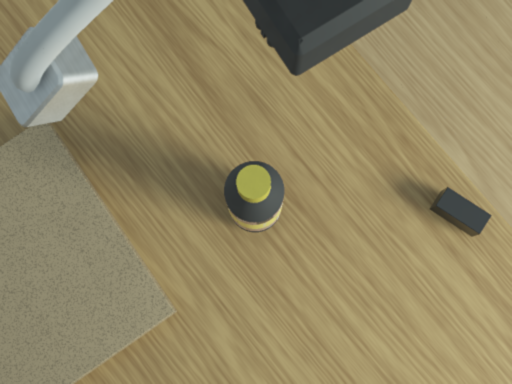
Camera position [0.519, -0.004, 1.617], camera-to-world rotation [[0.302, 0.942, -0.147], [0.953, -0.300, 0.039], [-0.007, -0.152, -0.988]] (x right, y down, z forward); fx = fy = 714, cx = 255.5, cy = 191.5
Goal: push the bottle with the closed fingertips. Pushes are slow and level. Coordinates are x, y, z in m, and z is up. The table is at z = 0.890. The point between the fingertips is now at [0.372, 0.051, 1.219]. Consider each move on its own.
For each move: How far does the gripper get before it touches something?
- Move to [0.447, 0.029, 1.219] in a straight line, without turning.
All the way
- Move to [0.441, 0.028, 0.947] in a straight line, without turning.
About 0.182 m
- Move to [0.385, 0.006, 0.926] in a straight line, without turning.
About 0.279 m
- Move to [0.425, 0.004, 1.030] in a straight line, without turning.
About 0.188 m
